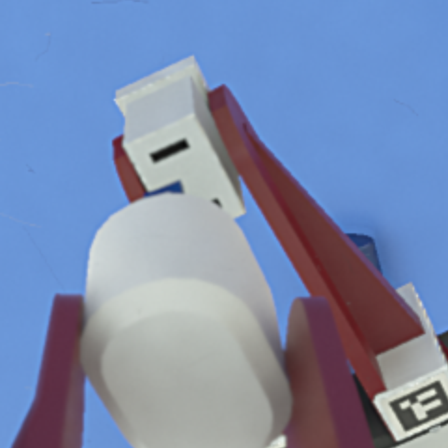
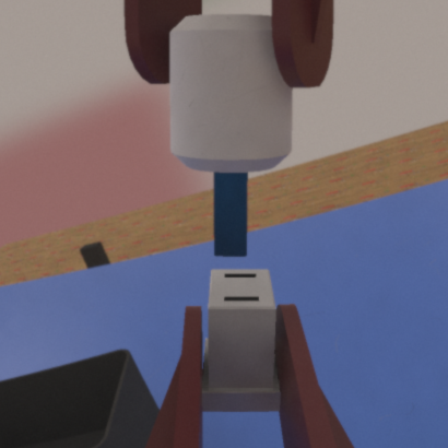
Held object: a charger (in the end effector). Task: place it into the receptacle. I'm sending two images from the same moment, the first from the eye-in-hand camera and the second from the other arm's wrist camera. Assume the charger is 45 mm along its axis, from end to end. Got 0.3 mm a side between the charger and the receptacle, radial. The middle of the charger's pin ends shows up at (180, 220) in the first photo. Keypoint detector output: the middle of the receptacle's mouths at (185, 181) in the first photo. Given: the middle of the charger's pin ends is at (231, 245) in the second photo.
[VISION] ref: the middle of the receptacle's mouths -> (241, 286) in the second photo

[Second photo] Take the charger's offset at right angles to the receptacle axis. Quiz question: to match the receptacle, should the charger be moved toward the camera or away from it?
Away from it
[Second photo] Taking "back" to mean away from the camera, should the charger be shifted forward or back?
back
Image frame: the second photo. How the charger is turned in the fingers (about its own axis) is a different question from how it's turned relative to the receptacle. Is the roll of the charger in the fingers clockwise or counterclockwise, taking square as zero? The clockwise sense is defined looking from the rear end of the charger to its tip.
Counterclockwise
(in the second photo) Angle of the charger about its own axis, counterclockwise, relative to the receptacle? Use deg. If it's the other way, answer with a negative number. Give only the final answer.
-2
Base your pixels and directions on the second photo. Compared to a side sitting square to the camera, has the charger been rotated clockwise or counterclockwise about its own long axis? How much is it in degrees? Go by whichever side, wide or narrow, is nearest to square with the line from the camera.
Clockwise, 1°
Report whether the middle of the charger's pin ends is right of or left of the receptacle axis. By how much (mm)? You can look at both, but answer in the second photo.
Left, 2.1 mm
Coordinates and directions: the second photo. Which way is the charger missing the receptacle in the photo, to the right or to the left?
It's missing it to the left.
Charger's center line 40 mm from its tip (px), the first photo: (187, 371)
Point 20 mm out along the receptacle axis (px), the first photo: (189, 239)
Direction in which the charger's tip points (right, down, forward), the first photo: [0.00, -0.35, 0.94]
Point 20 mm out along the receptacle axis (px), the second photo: (241, 194)
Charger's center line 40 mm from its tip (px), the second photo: (231, 45)
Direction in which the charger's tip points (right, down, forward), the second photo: [0.00, 0.99, 0.15]
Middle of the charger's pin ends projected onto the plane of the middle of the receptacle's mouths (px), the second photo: (231, 289)
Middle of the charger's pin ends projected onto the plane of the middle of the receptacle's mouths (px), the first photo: (178, 193)
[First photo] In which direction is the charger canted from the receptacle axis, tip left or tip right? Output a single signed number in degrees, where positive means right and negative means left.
0
